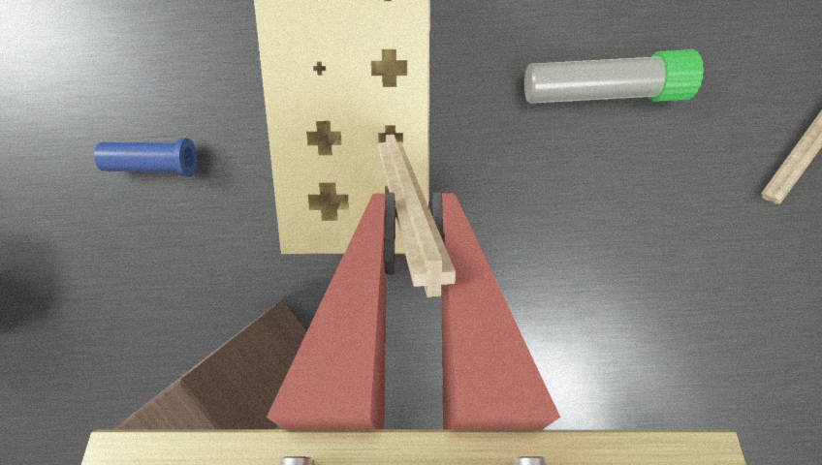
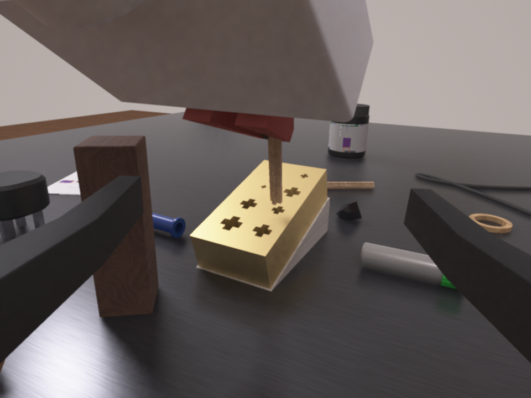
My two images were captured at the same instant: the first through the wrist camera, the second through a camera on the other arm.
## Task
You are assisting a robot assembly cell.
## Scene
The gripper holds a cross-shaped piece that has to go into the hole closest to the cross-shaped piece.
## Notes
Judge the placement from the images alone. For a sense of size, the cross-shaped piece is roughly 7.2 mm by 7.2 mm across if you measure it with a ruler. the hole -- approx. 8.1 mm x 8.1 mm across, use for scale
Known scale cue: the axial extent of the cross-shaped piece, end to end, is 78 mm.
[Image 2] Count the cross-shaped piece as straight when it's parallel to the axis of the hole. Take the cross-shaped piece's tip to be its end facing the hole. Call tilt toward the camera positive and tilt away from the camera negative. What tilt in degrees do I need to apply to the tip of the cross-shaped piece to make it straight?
+10°
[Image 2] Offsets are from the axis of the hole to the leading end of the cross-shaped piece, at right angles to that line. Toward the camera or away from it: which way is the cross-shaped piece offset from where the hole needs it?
Toward
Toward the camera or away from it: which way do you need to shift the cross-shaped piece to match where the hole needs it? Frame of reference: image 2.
Away
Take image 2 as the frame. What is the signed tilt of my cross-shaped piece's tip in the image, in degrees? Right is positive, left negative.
-4°
